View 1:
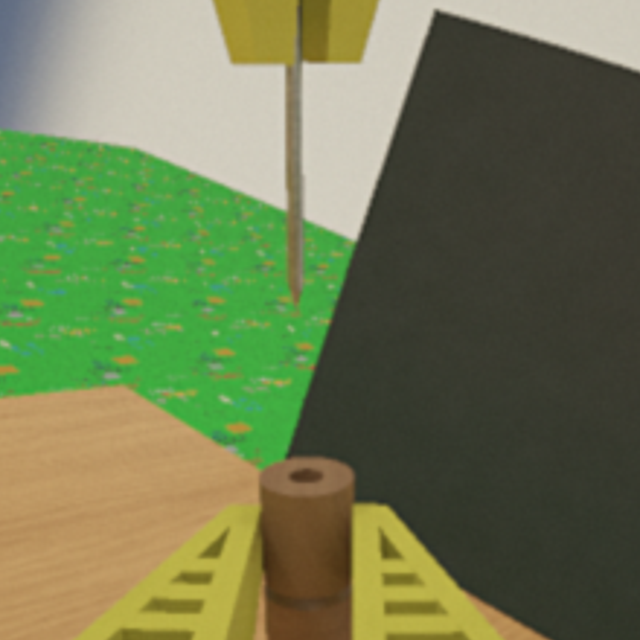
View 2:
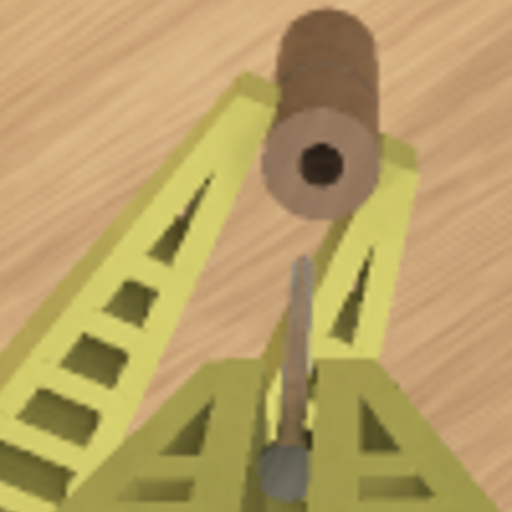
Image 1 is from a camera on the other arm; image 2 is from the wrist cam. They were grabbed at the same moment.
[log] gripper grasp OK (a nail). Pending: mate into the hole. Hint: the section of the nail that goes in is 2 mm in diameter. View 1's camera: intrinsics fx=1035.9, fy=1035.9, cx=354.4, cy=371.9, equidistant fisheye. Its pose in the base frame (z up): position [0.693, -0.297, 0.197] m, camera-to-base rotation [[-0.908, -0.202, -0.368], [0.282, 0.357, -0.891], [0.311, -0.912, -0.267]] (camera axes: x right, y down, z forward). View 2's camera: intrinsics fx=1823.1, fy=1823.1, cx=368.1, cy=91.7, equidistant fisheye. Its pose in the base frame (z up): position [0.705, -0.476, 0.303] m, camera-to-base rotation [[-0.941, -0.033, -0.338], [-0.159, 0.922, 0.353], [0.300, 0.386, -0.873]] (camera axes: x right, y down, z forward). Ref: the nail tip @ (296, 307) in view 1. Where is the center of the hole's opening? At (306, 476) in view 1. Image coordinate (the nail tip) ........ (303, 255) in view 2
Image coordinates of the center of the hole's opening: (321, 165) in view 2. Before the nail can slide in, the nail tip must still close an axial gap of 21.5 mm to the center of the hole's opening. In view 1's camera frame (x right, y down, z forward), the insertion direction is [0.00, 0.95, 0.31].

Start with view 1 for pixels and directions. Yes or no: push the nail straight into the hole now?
Yes. It's lined up and straight, so push it straight in.
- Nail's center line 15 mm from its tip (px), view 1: (294, 177)
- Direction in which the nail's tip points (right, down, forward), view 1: [0.00, 0.95, 0.31]
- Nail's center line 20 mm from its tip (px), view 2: (296, 356)
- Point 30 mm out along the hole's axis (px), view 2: (314, 289)
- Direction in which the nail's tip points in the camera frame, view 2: [0.00, -0.30, 0.95]
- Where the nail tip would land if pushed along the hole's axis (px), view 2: (310, 169)
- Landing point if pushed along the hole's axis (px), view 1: (299, 478)
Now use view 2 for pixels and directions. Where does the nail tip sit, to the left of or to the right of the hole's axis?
Left
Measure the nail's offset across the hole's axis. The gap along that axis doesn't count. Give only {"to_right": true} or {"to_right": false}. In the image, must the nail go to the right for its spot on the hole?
{"to_right": true}
